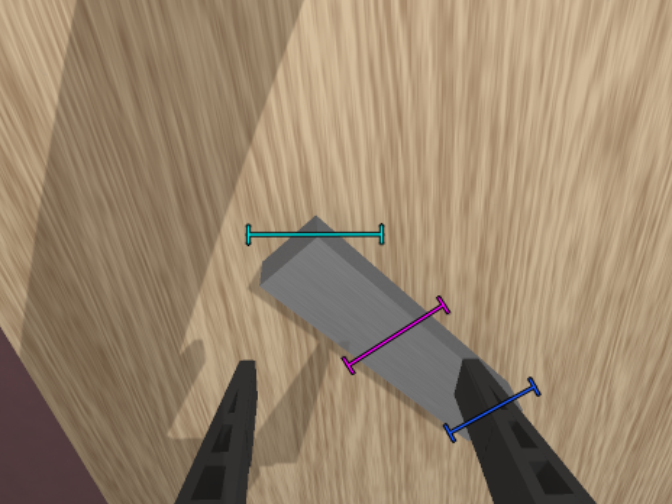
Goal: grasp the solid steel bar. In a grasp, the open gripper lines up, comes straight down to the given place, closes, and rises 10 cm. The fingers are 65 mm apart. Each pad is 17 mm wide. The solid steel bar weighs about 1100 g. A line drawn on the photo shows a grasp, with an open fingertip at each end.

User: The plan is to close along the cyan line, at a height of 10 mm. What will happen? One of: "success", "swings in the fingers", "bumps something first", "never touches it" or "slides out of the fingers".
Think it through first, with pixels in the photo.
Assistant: Open fingertips: [248, 234] and [381, 234]
Way in: clear.
The fingers overlap it by 10 mm from their tips.
They meet a corner or a slope.
That's too steep for friction to hold.
Answer: slides out of the fingers
